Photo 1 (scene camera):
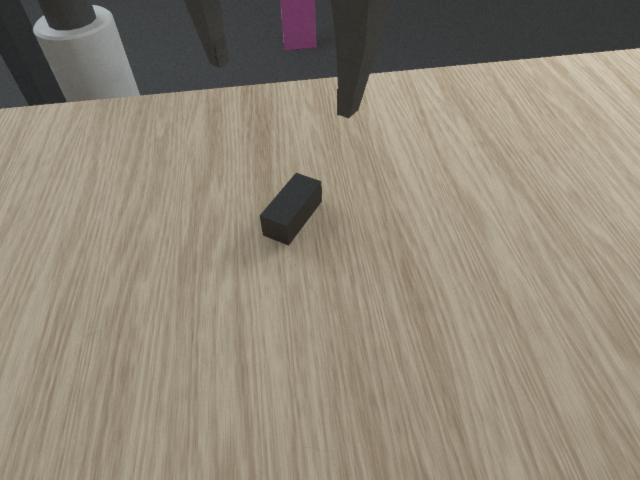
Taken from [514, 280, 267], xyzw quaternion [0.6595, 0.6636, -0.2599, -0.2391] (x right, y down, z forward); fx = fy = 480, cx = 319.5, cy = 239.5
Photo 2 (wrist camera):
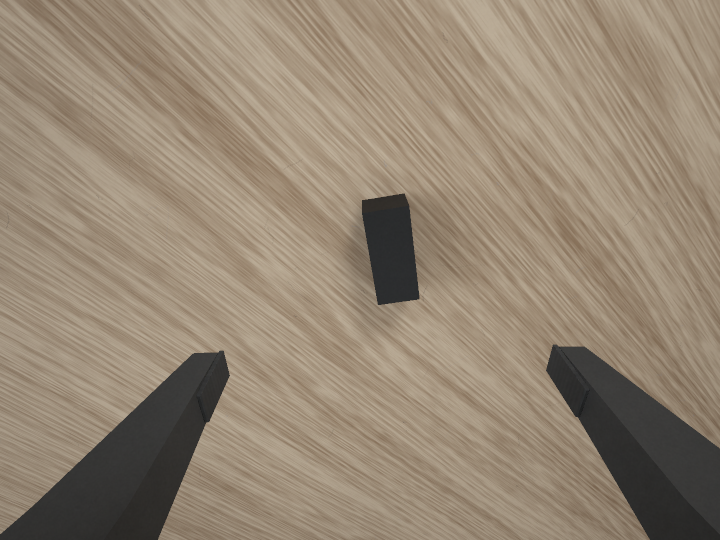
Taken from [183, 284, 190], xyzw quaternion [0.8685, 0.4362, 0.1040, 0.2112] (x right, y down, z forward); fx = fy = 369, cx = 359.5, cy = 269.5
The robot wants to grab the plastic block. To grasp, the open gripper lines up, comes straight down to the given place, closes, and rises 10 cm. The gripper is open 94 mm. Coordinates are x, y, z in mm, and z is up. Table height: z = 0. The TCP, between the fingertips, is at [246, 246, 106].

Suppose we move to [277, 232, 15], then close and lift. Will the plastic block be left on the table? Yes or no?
No
